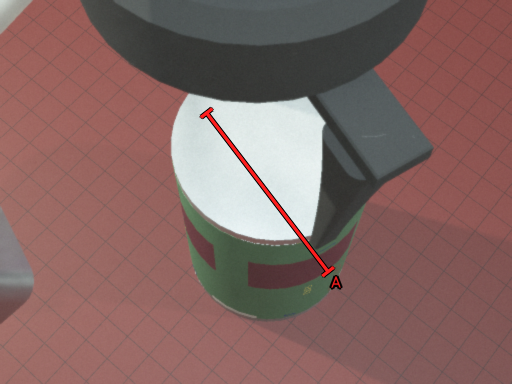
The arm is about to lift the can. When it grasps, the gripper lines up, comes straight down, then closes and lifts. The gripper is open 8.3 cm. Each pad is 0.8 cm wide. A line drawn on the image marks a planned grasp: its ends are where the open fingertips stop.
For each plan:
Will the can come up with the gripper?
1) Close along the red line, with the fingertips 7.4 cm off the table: Yes
